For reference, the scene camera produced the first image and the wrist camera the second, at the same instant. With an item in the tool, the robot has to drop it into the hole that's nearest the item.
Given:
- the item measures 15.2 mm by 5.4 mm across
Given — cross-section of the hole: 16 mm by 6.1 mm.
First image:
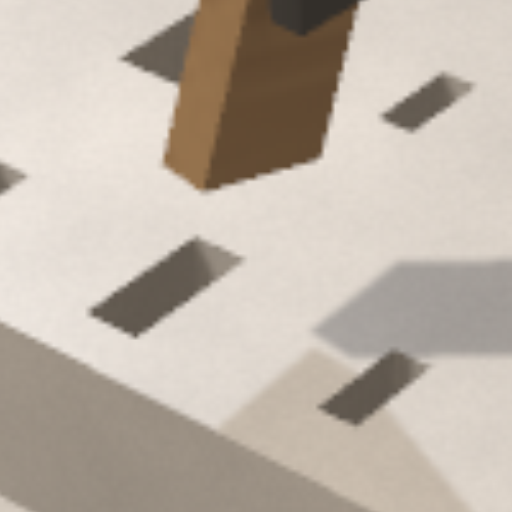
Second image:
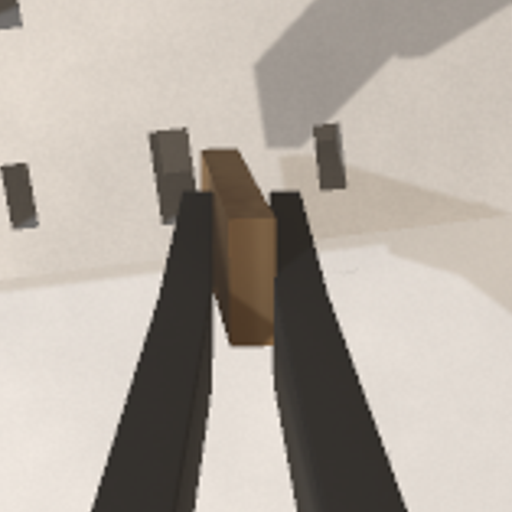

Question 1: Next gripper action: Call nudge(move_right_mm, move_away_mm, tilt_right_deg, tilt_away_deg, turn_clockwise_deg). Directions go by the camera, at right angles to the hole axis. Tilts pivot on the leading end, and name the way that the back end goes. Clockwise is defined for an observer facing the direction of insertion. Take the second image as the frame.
nudge(-6.6, 3.3, -4, 12, -7)
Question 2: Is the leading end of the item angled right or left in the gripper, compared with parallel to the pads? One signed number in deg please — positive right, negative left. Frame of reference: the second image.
-6
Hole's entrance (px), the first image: [166, 286]
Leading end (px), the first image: [241, 161]
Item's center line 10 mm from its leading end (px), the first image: [264, 64]
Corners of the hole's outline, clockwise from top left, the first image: [85, 313], [195, 236], [245, 259], [135, 338]
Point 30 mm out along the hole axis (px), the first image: [163, 8]
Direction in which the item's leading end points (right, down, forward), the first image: [-0.20, 0.91, 0.35]
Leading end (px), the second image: [219, 200]
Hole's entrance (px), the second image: [174, 177]
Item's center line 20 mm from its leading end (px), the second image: [234, 237]
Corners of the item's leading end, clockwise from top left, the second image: [200, 149], [237, 148], [239, 251], [201, 253]
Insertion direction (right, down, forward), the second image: [-0.03, -0.31, 0.95]
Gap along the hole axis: 15.4 mm
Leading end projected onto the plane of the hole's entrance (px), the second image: [217, 156]
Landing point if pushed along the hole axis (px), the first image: [241, 301]
